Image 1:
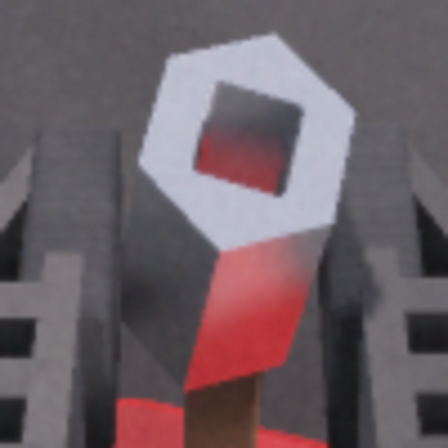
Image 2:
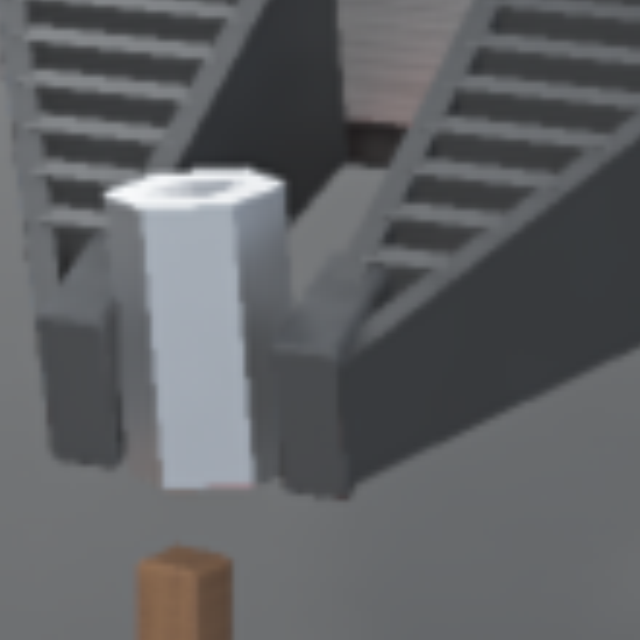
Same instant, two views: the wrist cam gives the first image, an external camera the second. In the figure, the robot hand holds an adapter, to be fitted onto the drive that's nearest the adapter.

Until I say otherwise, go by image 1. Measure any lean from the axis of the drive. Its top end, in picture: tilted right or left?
right

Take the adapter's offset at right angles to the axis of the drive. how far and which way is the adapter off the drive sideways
1.7 mm left

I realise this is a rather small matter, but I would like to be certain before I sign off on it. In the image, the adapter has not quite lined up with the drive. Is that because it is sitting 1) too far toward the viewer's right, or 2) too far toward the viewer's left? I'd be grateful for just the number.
2

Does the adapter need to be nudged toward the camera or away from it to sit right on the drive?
Away from it

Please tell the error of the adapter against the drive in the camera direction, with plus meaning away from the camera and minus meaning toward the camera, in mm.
-3.1 mm
